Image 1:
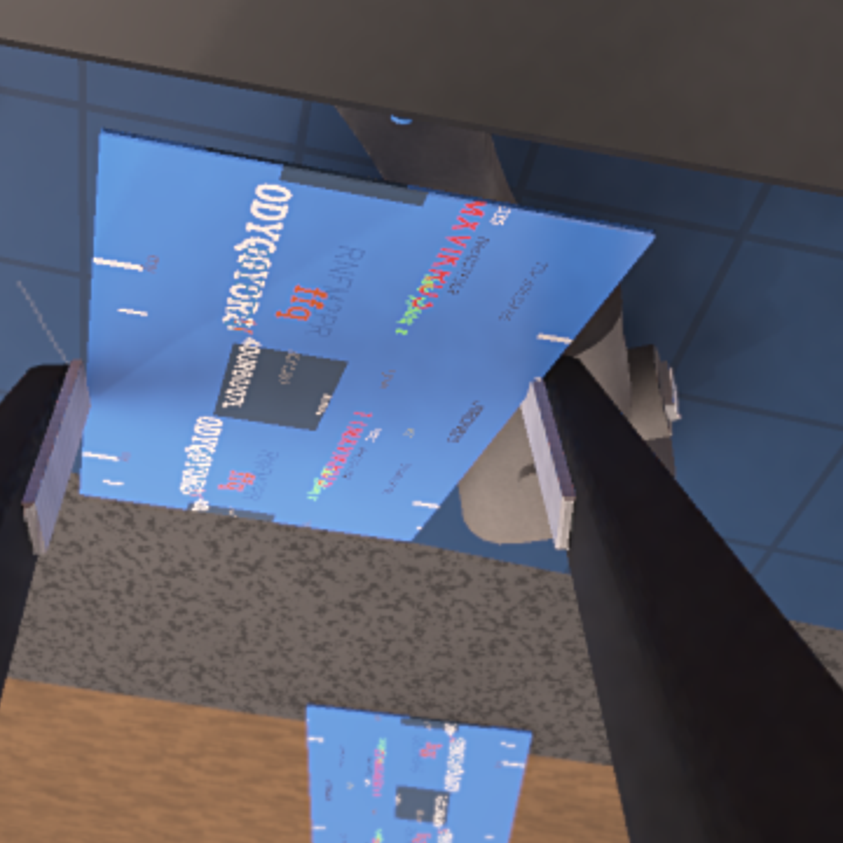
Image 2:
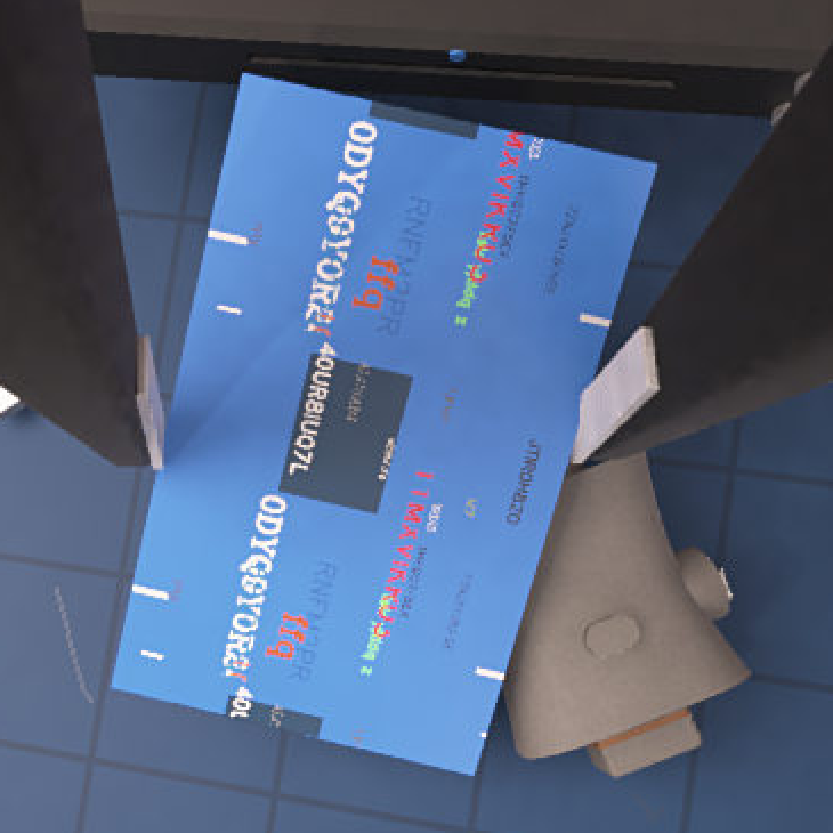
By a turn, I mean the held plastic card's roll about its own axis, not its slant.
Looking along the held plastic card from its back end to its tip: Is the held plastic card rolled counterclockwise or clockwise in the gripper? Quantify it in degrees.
counterclockwise, 4.0 degrees
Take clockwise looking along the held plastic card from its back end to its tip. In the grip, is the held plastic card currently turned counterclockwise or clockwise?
counterclockwise
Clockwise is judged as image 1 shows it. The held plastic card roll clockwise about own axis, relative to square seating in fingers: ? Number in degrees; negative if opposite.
4.0
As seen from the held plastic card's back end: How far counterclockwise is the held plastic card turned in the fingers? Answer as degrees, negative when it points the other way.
4.0
